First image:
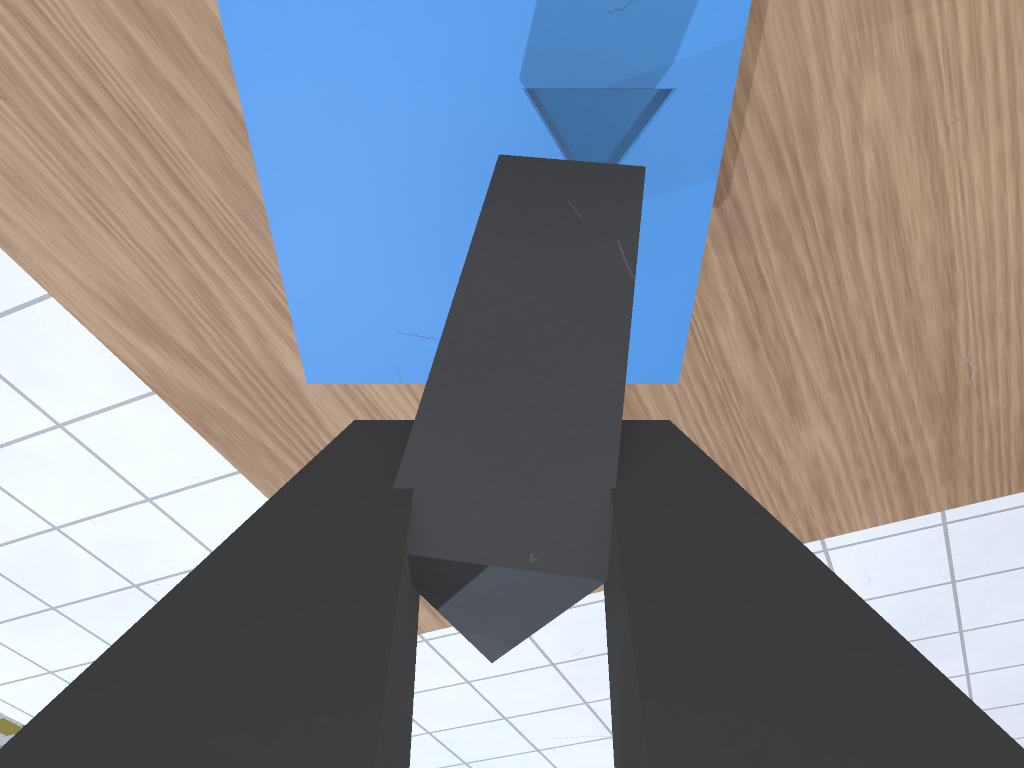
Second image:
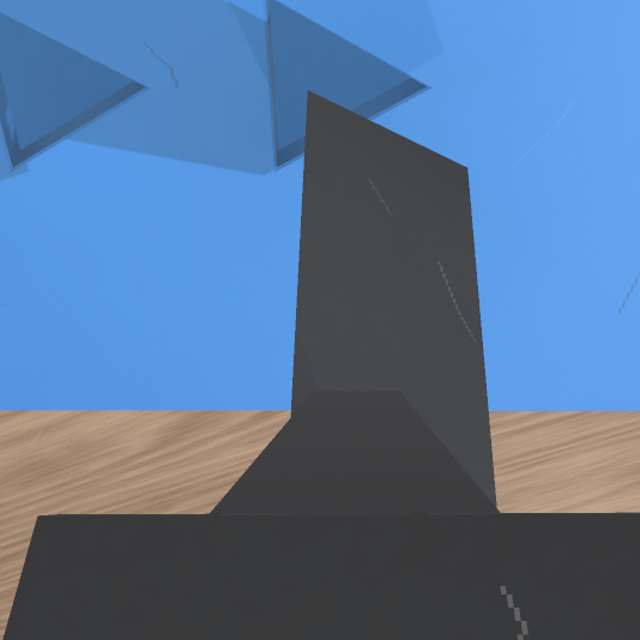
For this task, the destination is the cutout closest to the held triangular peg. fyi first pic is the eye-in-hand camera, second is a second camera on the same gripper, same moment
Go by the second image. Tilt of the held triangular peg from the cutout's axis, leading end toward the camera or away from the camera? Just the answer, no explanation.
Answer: Toward
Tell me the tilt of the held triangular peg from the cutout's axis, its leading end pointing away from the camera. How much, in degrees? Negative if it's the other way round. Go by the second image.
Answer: -9
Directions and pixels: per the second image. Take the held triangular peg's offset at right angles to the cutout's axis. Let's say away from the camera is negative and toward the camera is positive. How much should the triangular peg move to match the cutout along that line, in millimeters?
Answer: +5 mm
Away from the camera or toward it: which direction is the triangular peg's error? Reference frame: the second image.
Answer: Away from the camera.
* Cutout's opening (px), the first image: (596, 128)
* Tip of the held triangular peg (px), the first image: (569, 196)
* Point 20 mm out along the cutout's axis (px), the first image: (605, 195)
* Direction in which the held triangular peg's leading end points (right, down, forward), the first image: [0.16, -0.70, 0.69]
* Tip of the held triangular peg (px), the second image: (363, 167)
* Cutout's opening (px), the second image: (323, 88)
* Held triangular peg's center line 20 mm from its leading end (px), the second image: (363, 278)
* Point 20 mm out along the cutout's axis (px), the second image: (318, 165)
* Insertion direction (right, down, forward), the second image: [0.01, -0.71, 0.70]
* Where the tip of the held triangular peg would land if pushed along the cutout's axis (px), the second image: (363, 121)
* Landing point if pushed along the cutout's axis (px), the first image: (566, 157)
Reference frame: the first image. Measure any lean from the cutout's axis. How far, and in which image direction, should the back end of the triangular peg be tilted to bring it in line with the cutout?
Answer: 9° to the right
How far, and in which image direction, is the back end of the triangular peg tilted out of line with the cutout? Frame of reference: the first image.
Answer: 9° to the left
